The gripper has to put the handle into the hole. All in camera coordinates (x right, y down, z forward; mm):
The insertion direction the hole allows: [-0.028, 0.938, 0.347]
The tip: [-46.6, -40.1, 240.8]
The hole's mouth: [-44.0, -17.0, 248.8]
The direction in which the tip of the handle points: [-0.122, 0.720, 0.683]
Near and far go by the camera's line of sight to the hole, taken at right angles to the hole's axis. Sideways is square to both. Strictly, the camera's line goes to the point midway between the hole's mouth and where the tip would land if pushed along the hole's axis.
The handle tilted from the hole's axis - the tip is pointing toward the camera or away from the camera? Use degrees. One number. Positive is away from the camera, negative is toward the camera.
+24
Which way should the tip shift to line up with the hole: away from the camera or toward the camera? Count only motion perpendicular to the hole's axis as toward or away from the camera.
toward
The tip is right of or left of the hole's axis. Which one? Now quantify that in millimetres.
left, 3 mm
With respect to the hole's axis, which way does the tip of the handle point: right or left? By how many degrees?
left, 1°
